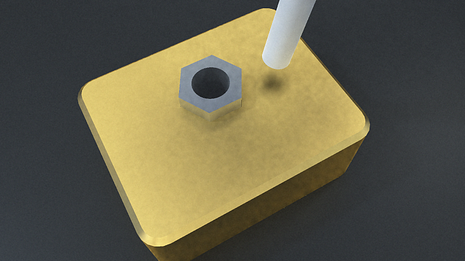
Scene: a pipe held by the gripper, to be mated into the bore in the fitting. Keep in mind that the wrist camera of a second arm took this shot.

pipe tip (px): [276, 57]
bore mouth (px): [210, 82]
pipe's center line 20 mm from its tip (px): [294, 9]
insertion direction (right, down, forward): [0.01, 0.48, 0.88]
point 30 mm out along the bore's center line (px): [203, 8]
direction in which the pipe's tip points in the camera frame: [-0.15, 0.49, 0.86]
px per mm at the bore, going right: 3.3
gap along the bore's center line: 1.6 mm
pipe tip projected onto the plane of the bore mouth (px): [275, 61]
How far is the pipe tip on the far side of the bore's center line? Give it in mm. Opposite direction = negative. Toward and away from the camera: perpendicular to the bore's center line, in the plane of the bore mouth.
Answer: 8.6
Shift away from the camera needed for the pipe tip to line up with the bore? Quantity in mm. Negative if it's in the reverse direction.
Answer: -8.6
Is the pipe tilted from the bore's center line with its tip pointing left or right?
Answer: left
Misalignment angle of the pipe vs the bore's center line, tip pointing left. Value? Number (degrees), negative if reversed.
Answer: 9
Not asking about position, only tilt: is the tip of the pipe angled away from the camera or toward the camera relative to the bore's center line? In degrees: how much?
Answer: toward, 1 degree
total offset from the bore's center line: 21.4 mm
